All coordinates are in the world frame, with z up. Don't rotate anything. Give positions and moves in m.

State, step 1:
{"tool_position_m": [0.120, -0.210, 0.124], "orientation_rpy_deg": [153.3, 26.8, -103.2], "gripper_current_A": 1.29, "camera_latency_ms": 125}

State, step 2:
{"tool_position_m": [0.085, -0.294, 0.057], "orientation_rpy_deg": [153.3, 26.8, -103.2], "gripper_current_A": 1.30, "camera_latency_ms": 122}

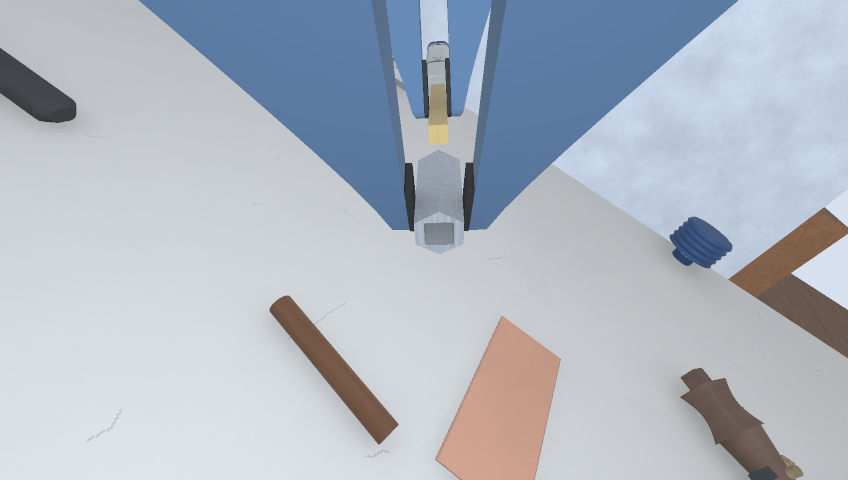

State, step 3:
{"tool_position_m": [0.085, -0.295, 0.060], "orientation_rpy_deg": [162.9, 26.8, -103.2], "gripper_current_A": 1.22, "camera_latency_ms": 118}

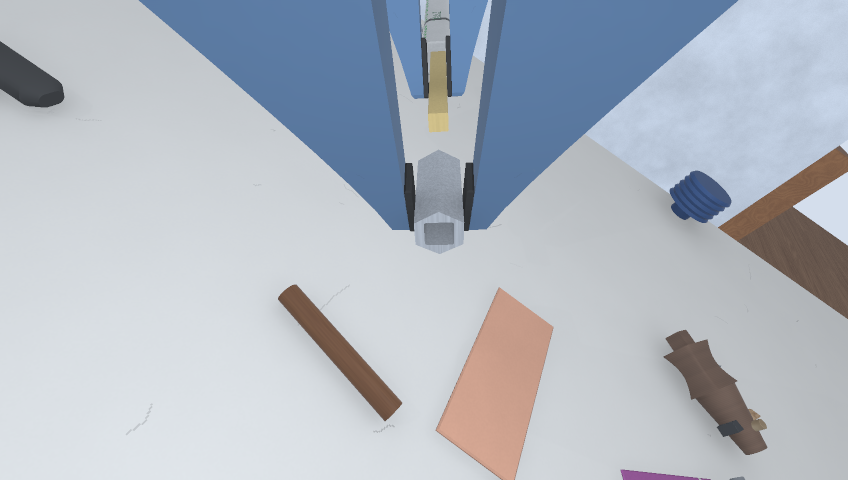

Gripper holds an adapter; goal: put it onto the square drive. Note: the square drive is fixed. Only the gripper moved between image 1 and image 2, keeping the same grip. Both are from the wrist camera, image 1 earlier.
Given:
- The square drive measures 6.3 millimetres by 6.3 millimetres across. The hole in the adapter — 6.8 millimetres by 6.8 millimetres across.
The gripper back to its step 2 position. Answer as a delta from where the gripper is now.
[0.000, 0.001, -0.003]
